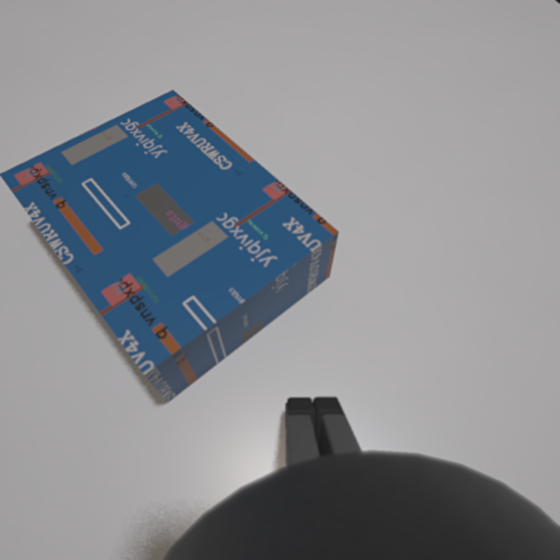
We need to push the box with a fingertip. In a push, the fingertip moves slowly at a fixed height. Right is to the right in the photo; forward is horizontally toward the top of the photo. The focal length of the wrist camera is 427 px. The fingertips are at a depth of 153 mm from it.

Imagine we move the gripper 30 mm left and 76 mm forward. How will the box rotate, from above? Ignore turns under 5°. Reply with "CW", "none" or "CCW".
CCW
